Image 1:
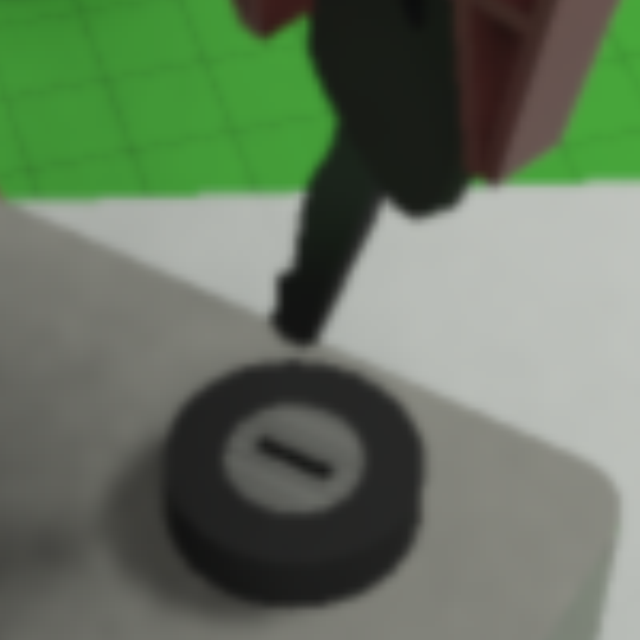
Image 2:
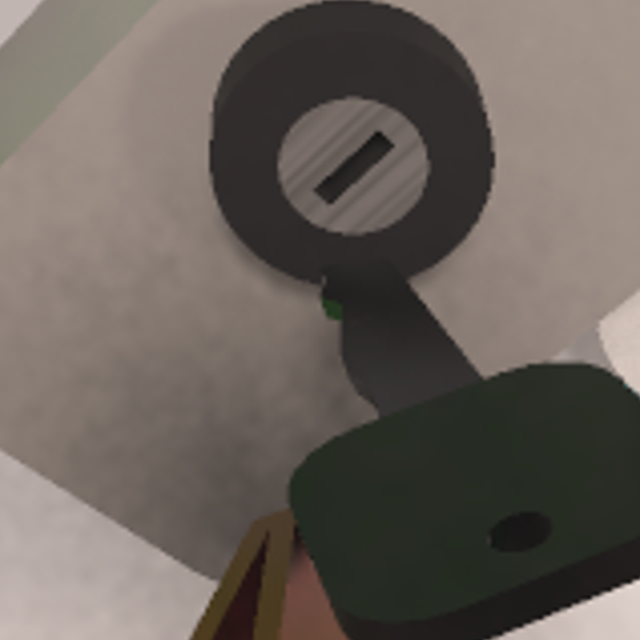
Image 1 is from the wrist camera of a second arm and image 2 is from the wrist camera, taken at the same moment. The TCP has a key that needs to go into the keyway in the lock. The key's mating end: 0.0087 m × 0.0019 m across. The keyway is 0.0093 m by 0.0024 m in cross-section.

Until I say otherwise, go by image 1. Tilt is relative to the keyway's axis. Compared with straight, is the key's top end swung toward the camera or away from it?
The top end is swung toward the camera.
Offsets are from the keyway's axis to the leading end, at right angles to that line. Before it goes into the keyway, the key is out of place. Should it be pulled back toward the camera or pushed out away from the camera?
Pulled back
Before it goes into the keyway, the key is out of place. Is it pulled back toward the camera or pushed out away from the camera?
Pushed out
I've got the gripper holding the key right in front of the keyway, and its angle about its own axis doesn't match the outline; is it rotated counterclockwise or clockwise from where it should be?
It's rotated 30° clockwise from where it should be.
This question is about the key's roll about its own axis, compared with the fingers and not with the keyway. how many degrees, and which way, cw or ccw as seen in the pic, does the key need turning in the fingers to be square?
11° ccw
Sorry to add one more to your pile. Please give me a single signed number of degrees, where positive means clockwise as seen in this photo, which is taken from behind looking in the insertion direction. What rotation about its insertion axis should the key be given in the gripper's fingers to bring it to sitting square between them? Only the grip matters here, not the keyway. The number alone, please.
-11
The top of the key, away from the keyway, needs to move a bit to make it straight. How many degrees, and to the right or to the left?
14° to the left
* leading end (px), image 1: (282, 327)
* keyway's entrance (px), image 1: (294, 458)
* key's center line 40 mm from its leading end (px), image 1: (395, 75)
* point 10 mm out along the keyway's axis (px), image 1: (296, 395)
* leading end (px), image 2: (336, 272)
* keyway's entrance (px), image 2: (353, 168)
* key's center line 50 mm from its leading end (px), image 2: (527, 553)
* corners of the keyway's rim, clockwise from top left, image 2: (312, 190), (378, 129), (395, 145), (329, 205)
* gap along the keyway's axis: 18.1 mm
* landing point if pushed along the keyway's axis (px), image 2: (330, 177)
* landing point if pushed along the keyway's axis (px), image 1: (279, 444)
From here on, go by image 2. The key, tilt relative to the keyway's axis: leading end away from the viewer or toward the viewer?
away
